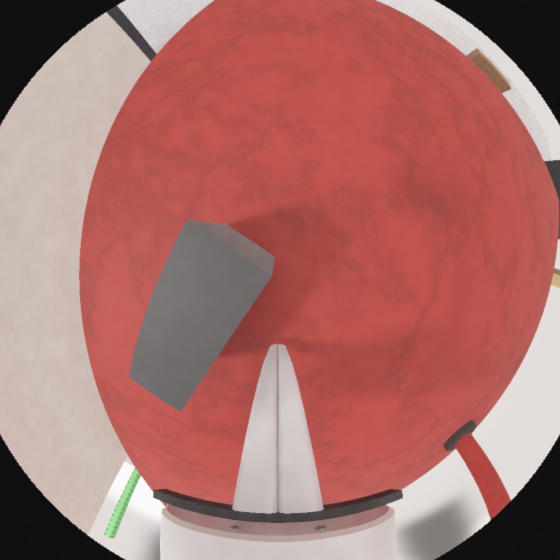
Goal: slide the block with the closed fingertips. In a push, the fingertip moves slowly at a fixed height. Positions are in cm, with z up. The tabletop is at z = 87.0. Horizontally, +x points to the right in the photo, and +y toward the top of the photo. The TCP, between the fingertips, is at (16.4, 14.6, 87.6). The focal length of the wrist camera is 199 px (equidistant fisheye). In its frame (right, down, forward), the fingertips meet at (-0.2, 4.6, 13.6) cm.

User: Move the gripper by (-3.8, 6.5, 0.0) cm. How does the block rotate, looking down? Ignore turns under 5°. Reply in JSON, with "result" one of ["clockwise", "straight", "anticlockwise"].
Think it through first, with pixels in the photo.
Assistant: The push goes from (277, 345) to (217, 253).
In the photo, it goes mostly up.
The center of mass is at (198, 316). Projected to the push's height, it's at (211, 302).
The push's line passes right of the center of mass.
Pushing up, right of the center of mass, turns it counterclockwise.
Answer: {"result": "anticlockwise"}

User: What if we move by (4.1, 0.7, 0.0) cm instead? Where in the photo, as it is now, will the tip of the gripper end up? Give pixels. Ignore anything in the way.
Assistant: (335, 335)
